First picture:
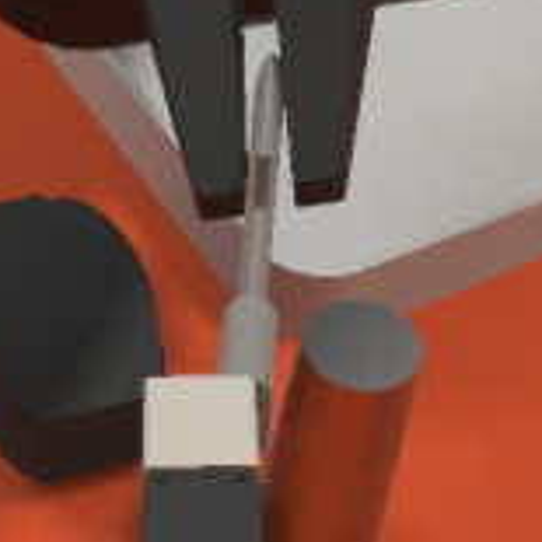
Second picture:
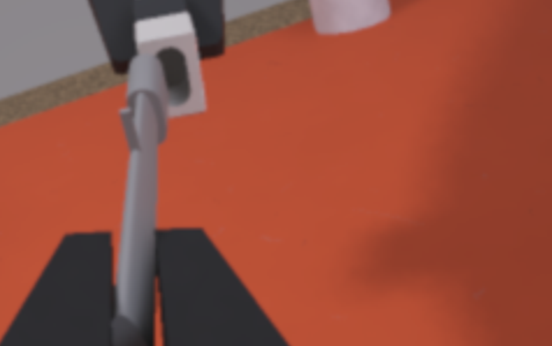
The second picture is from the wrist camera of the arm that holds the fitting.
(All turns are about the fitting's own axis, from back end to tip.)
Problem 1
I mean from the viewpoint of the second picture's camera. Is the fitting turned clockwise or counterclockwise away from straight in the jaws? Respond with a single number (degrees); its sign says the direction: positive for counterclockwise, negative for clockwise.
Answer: 11

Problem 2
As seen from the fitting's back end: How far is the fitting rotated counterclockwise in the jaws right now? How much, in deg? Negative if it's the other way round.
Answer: 11
